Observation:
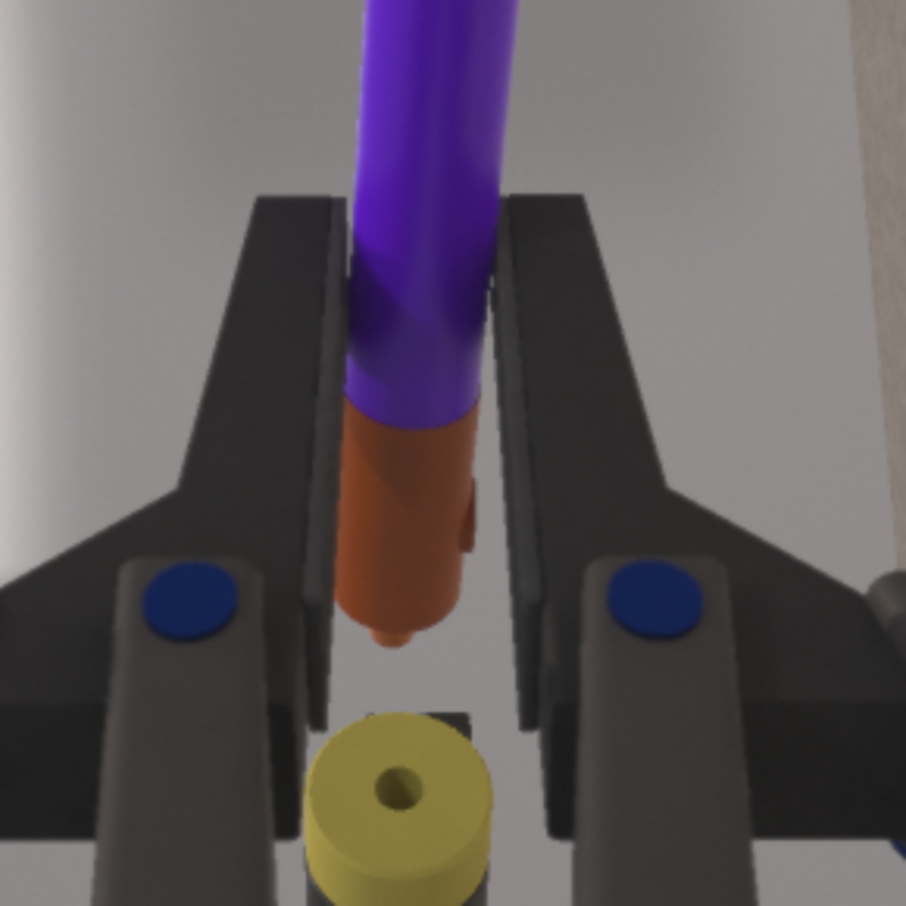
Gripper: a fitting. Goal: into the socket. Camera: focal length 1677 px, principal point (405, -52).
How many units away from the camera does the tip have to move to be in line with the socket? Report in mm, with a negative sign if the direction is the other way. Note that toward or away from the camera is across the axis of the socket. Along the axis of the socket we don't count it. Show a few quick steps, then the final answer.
Tip at (391, 630), socket at (399, 788)
Gap along the axis ≈ 18.6 mm
Pushed straight in, it lands at (388, 794)
Its miss has a component of 6.0 px toward the camera
Scale that way ≈ 10.79 px/mm
Offset = 6.0 / 10.79 = 0.6 mm
Answer: 0.6
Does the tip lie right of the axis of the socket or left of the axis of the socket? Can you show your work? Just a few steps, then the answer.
Tip at (391, 630), socket at (399, 788)
Gap along the axis ≈ 18.6 mm
Pushed straight in, it lands at (388, 794)
Its miss has a component of 11.0 px left
Scale that way ≈ 12.16 px/mm
Offset = 11.0 / 12.16 = 0.9 mm
Answer: Left
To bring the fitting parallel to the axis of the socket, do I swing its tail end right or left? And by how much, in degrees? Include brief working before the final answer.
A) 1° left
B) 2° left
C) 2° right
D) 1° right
Tip at (391, 630)
50 mm back along its center line: (436, 69)
If it were straight, that would be at (404, 68)
The difference has a component of 32.4 px right
At about 15.54 px/mm, that's 32.4 / 15.54 = 2.1 mm
Its tail end leans asin(2.1 / 50) = 2° that way, so its tip points left
Answer: B
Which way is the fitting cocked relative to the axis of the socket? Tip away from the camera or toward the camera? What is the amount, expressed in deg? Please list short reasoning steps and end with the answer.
If it were straight, the fitting would be seen about 42° from end-on
It's seen about 42° from end-on
Its tail end leans 42 - 42 = 0°
Answer: 0°
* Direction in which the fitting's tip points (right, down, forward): [-0.06, 0.90, 0.43]
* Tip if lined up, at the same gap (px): (403, 625)
